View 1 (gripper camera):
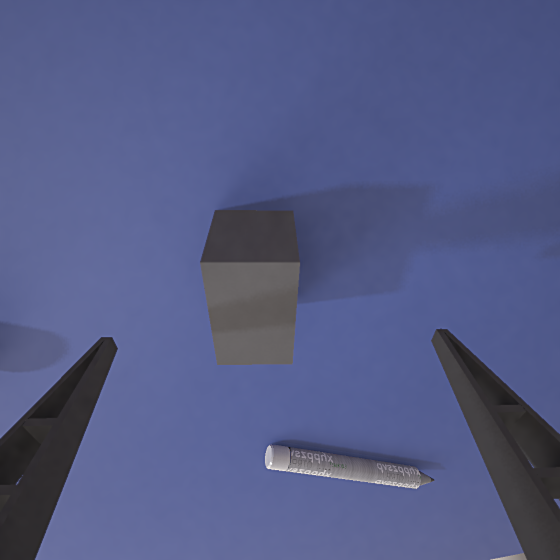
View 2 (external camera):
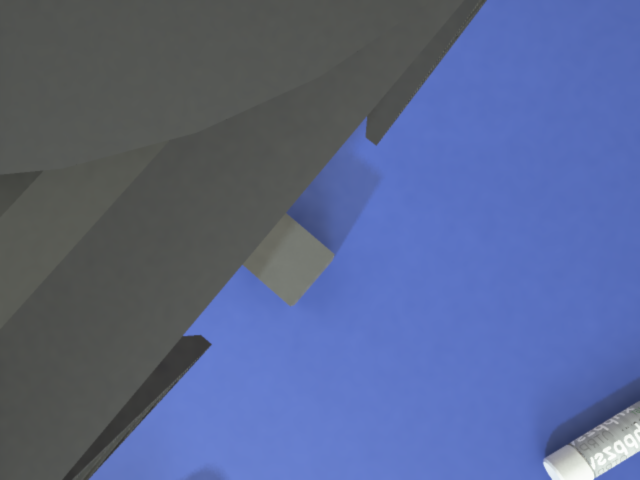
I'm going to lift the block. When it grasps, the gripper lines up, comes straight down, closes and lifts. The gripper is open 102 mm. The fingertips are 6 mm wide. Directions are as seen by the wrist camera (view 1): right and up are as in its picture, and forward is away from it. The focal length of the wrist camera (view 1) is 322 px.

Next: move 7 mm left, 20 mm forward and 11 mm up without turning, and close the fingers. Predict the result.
It's held firmly, and lifts cleanly.
